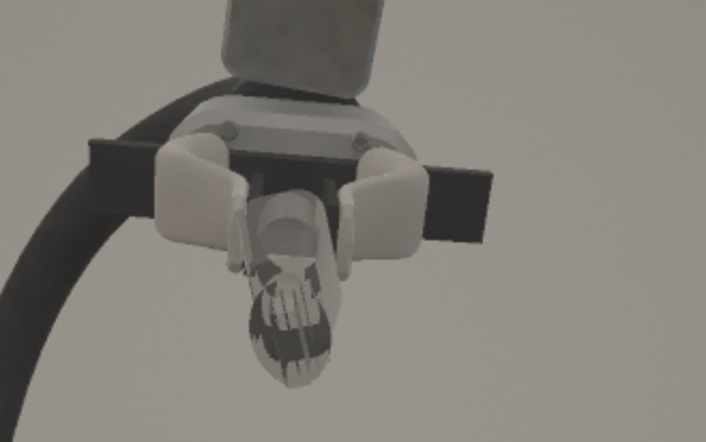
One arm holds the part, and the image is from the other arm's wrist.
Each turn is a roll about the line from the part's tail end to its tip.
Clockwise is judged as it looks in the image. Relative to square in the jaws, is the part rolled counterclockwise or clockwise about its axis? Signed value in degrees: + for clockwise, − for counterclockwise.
-16
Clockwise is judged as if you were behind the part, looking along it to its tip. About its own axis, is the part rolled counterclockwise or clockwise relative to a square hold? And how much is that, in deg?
16° clockwise
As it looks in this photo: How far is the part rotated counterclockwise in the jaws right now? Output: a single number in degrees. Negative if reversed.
16
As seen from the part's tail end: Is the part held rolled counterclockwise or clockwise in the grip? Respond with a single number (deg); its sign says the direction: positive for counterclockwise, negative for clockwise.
-16
